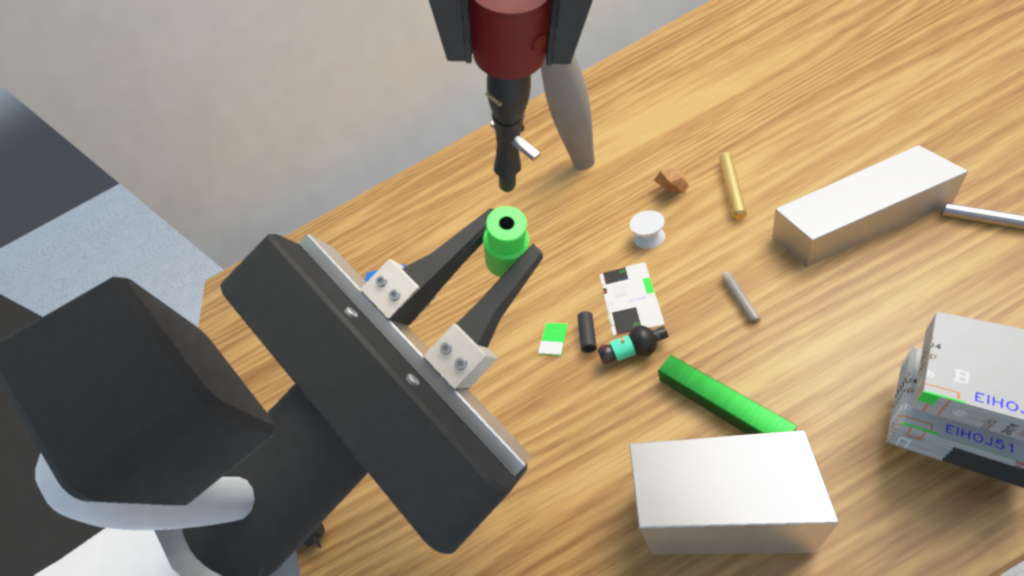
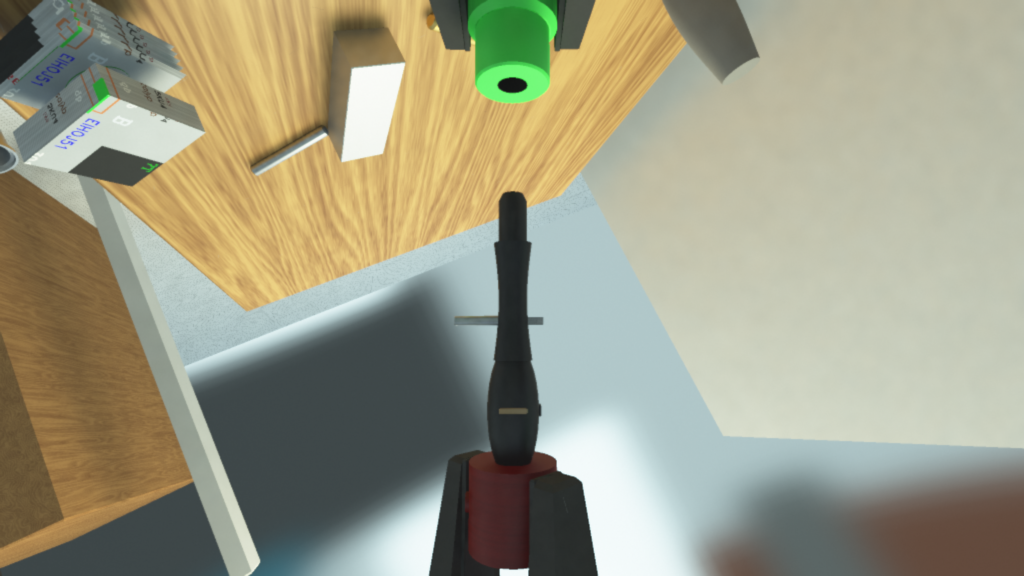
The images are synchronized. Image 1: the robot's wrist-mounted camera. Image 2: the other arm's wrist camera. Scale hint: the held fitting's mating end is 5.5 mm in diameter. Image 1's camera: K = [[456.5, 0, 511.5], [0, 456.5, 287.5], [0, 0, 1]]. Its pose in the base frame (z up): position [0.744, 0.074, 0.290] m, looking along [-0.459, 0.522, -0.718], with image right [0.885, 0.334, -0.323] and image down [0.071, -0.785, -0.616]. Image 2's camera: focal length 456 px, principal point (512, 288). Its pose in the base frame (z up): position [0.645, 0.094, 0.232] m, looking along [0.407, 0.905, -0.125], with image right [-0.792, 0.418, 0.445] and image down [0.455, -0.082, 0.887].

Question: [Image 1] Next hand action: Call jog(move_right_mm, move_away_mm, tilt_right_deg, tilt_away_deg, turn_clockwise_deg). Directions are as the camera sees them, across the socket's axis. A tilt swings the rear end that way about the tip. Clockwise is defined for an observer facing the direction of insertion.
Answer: jog(0.0, 0.0, 0, 0, 0)
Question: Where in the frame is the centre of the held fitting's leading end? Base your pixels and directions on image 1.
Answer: (507, 187)
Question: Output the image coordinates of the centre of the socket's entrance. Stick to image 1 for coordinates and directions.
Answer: (506, 223)
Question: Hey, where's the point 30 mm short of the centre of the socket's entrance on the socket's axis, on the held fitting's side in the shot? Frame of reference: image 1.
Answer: (507, 172)
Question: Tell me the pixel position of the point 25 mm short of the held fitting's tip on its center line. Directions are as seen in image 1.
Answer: (508, 132)
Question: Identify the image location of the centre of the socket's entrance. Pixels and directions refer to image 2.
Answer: (512, 85)
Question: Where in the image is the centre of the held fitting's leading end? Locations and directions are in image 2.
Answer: (512, 194)
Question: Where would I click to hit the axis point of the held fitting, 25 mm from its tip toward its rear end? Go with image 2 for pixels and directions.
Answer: (512, 323)
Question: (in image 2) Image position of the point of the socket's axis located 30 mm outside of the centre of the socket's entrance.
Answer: (512, 234)
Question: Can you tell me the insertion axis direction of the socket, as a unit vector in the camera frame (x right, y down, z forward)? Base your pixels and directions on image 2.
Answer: [0.00, -1.00, 0.10]
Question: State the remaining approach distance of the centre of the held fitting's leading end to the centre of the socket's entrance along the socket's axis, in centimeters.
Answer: 2.22 cm
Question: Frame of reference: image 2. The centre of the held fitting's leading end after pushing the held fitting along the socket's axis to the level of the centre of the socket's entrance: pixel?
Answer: (512, 85)
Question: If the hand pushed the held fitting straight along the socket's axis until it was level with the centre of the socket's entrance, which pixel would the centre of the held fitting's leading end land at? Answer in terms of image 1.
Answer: (506, 223)
